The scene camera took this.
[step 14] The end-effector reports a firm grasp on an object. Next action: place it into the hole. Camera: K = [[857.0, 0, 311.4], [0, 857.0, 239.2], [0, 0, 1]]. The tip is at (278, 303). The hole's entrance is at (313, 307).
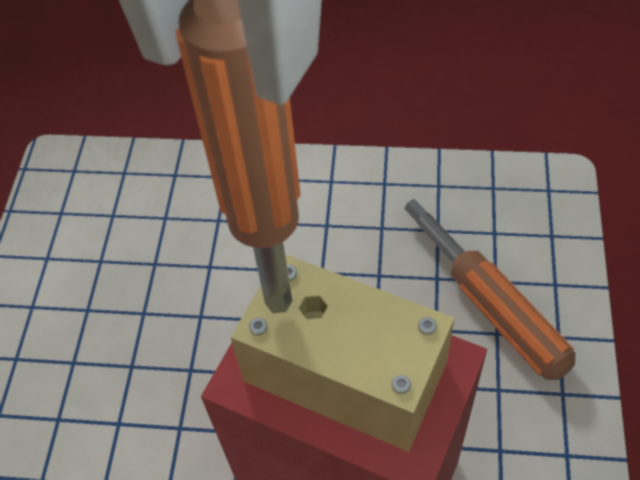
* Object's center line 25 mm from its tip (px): (269, 252)
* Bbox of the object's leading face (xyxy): [267, 293, 290, 312]
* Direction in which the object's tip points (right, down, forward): [0.06, 0.55, 0.83]
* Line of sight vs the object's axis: 29.5°
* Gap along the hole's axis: 3.5 mm
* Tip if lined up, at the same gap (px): (312, 300)
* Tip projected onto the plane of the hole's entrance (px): (279, 309)

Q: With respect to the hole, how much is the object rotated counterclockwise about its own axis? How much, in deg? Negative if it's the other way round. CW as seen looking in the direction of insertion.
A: 0.0

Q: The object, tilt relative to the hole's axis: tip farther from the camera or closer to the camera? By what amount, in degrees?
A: 0.0°
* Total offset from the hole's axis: 8.9 mm
